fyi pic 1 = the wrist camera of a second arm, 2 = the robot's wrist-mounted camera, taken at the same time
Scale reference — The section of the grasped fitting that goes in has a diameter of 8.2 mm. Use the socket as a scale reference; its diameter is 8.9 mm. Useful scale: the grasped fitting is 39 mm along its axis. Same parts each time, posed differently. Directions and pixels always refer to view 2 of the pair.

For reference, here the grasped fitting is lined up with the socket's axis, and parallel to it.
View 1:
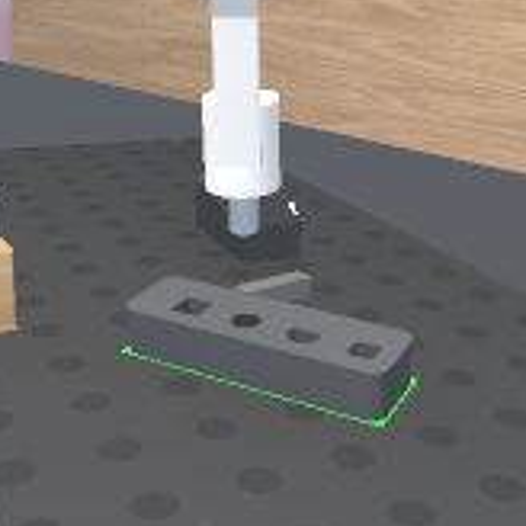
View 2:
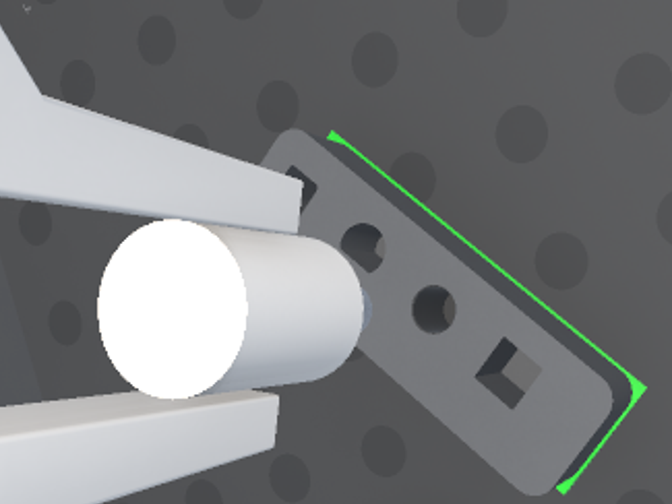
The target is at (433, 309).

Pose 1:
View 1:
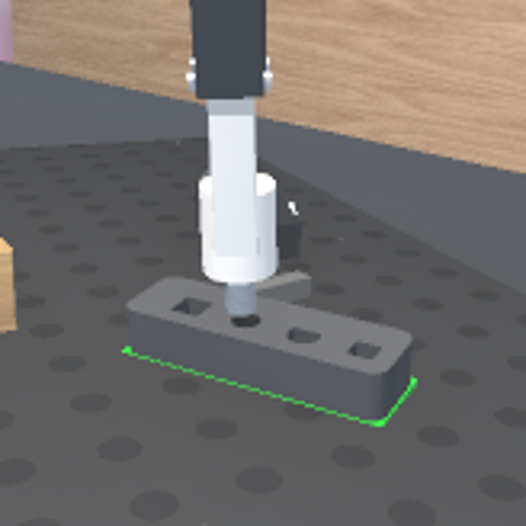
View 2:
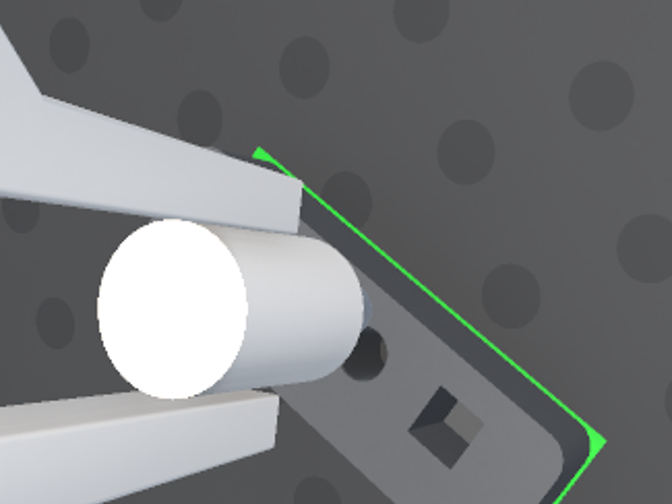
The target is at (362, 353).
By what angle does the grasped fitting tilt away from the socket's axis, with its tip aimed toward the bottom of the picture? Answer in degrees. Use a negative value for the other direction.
0
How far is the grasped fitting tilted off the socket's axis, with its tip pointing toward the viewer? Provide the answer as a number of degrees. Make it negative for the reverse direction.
0
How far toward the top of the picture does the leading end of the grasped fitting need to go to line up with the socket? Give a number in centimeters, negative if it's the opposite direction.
-0.7
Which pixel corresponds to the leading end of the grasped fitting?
(350, 309)
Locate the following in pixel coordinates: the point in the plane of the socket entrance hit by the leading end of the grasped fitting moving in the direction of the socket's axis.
(374, 309)
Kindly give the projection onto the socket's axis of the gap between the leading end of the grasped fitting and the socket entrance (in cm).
0.7

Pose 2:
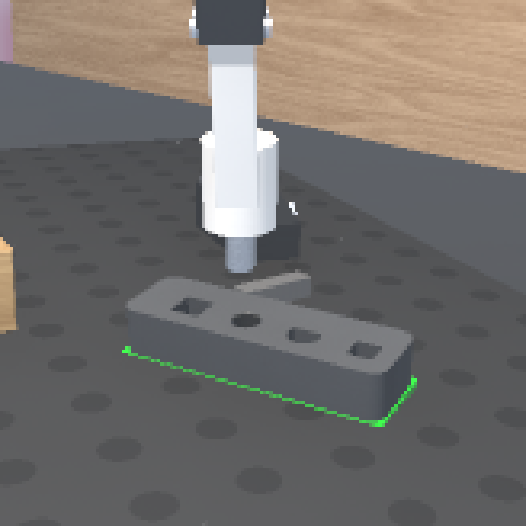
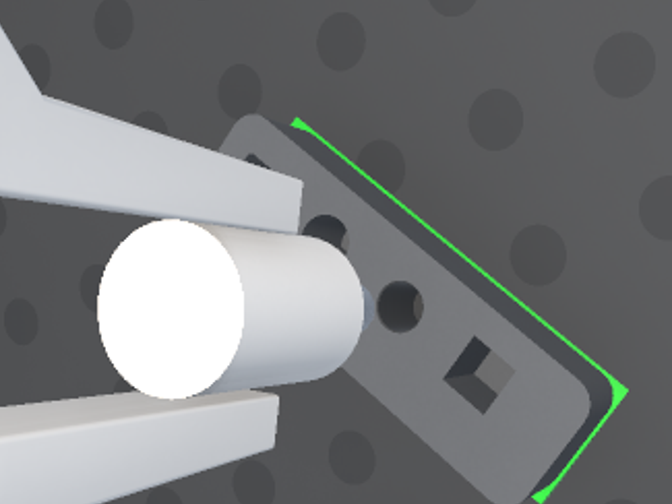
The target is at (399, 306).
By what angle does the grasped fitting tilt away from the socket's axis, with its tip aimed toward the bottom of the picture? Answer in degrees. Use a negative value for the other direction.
0
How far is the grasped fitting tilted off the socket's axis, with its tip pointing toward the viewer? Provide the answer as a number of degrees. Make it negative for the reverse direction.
+1
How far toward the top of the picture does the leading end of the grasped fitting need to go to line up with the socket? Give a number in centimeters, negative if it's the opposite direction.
0.0
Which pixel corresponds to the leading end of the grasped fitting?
(353, 308)
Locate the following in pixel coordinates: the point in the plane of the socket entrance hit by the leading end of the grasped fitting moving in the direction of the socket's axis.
(406, 308)
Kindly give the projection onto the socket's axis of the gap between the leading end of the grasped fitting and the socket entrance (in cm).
1.8

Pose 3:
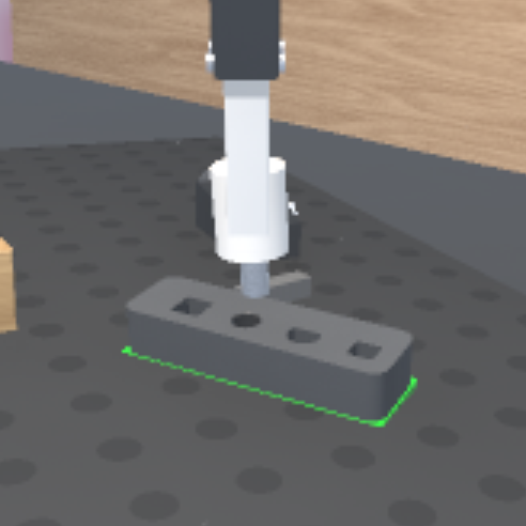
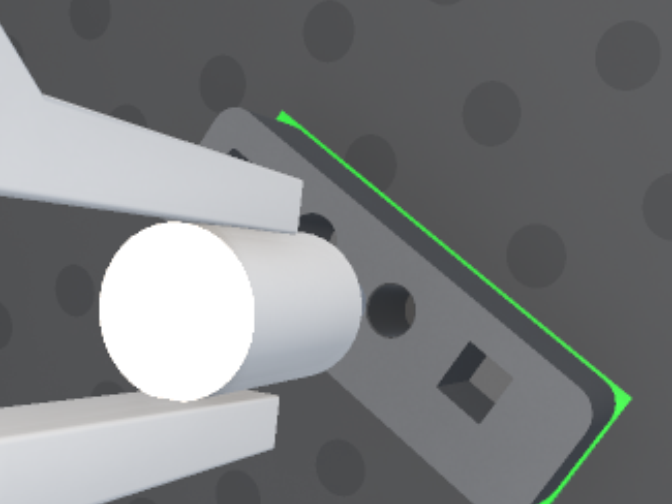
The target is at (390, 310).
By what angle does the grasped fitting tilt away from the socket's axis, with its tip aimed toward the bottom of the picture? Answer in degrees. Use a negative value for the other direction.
-2
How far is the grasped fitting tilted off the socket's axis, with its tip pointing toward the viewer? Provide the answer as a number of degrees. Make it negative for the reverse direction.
-2
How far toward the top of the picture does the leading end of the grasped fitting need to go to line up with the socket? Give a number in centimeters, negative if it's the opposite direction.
-0.1
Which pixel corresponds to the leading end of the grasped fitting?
(343, 301)
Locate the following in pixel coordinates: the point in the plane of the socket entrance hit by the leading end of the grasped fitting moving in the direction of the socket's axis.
(375, 302)
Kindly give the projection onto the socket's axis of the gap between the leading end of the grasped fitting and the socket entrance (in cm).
1.0

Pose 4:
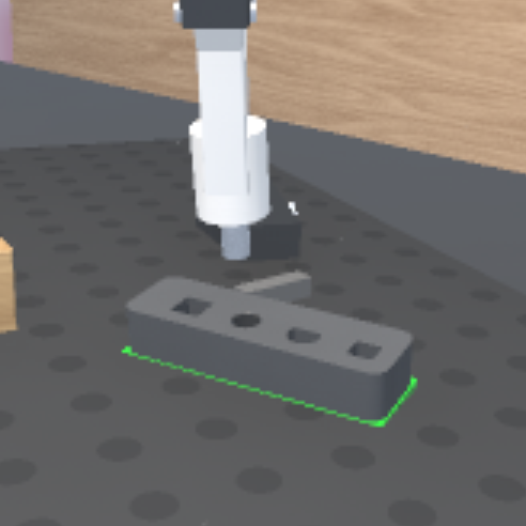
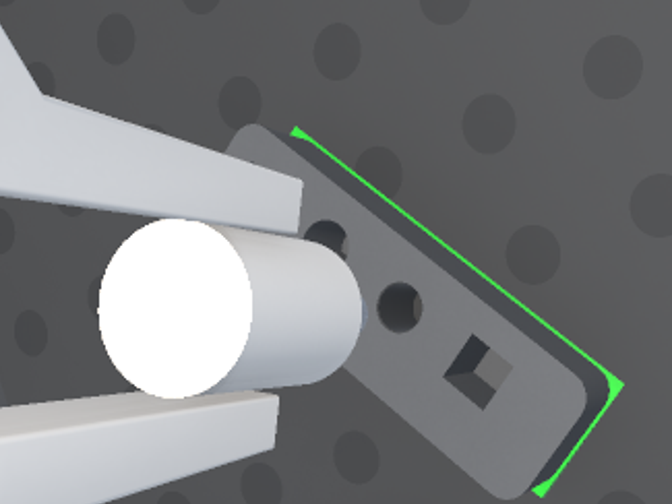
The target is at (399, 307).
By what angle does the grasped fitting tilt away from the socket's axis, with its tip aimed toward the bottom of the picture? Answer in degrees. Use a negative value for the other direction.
+1
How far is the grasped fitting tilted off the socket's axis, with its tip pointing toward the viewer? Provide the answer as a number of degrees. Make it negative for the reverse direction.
-2
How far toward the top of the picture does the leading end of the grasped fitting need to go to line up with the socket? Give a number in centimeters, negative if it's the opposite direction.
+0.1
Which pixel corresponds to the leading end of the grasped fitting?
(345, 314)
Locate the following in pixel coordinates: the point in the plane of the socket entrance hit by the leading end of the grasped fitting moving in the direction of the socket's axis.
(410, 313)
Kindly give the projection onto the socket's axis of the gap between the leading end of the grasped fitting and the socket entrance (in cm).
2.2
